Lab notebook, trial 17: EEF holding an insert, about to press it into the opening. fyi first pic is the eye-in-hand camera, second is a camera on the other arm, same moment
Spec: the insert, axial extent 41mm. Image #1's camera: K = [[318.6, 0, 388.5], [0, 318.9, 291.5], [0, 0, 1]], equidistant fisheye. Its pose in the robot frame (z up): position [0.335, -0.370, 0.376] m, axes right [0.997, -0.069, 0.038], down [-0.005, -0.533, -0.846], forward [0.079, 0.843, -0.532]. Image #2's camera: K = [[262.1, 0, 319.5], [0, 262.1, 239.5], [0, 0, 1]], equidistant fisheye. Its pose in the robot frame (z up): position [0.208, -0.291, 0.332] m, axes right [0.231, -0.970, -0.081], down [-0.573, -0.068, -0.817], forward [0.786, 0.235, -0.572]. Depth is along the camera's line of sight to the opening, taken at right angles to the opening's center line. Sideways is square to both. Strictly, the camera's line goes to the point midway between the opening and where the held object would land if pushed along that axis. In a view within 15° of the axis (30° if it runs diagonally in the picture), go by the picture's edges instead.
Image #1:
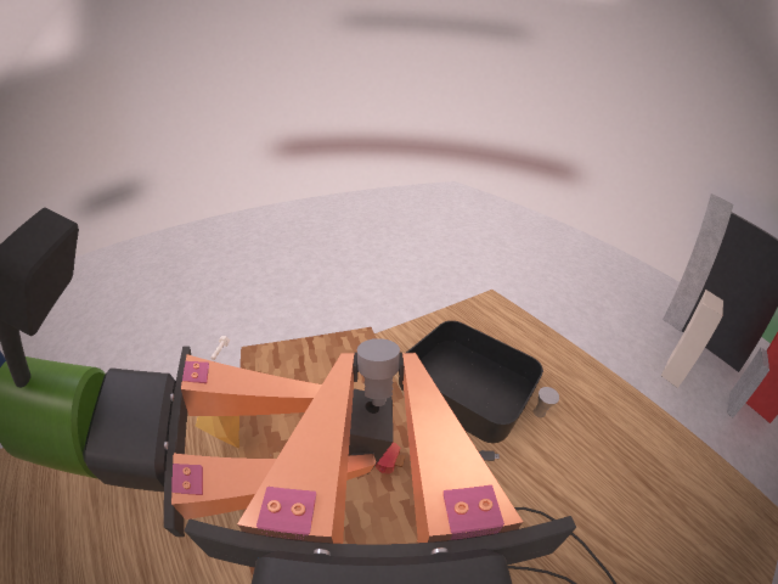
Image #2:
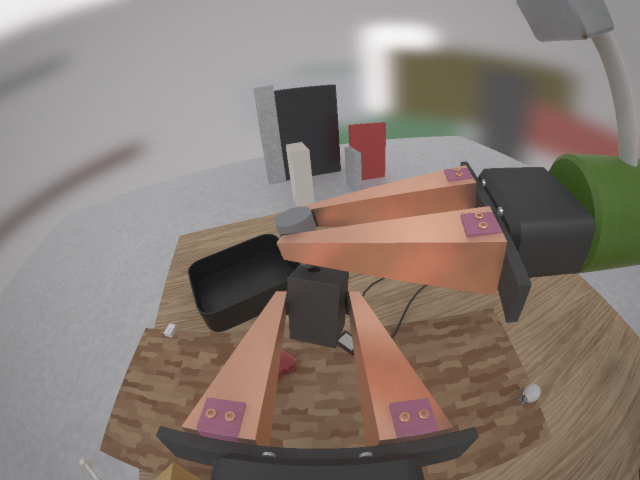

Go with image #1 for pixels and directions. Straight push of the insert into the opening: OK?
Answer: No. Tilt the insert's tail end 21° right and 4° closer to the camera, pivoting on its tip. Move the insert 1.9 mm left and 5.0 mm closer to the camera. Then guide it straight in.
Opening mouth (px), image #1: (372,407)
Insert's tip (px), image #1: (378,402)
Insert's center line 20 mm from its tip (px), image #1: (378,377)
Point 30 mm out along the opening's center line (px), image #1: (388,378)
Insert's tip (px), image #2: (310,264)
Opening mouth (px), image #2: (313,269)
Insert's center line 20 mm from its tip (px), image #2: (301,242)
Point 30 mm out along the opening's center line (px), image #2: (314,228)
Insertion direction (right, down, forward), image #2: [-0.02, 0.95, 0.32]
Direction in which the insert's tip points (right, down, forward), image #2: [0.26, 0.81, 0.53]
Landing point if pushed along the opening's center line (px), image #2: (310,266)
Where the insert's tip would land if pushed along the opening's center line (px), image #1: (377,403)
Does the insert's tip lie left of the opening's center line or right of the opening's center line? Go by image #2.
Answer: Left
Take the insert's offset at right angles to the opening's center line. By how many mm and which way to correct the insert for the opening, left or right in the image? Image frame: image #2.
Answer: 2.6 mm right
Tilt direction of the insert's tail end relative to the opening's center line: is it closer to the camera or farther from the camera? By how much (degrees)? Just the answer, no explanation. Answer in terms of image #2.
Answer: 14° closer
